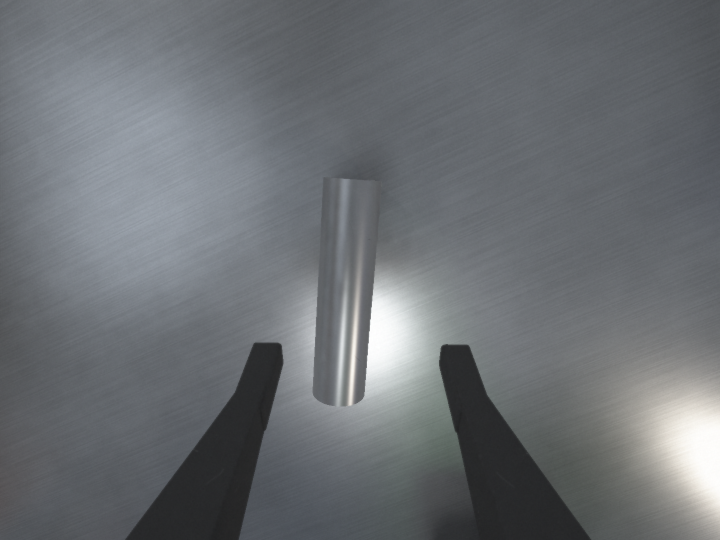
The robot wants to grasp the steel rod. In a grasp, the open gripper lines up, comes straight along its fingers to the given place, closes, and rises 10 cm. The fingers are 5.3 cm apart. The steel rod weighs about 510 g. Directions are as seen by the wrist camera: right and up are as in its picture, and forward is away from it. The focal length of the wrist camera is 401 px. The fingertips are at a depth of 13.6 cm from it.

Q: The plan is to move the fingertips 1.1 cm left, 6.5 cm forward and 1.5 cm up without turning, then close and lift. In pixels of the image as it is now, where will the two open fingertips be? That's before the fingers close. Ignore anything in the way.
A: (285, 296) and (391, 297)

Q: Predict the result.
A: It's held firmly, and lifts cleanly.
